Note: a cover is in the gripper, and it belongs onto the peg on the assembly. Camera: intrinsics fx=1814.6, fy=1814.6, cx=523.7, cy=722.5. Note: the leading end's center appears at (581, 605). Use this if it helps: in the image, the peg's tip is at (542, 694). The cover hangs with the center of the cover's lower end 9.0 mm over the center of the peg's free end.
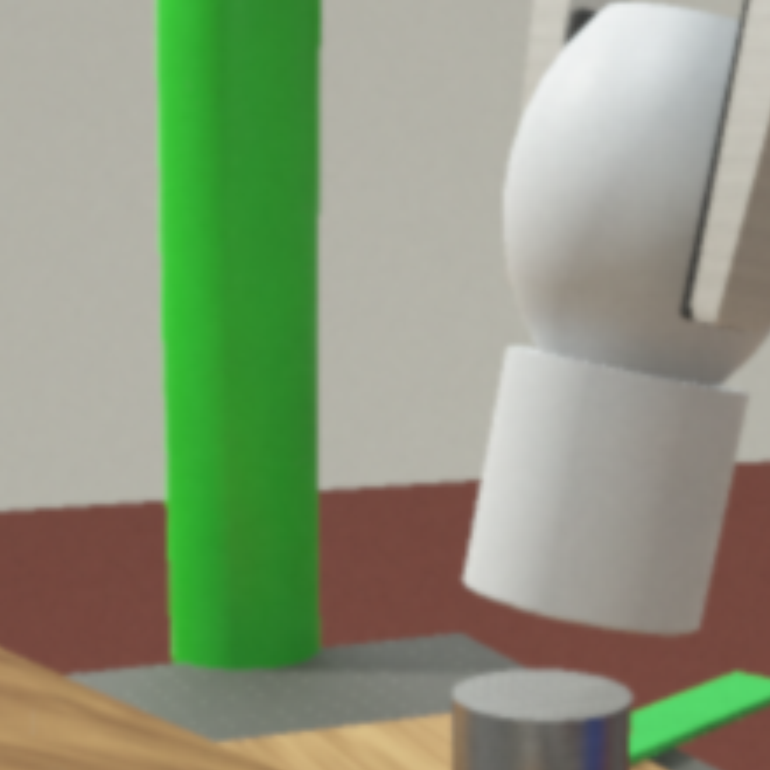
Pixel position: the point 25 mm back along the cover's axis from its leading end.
(633, 344)

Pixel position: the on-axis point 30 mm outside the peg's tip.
(550, 383)

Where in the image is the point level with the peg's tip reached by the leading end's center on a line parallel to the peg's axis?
(578, 695)

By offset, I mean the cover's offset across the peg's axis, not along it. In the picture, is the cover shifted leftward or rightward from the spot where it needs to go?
It's shifted rightward.

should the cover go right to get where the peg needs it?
no

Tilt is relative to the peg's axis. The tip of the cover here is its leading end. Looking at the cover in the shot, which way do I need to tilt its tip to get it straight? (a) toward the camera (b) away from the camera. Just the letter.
b
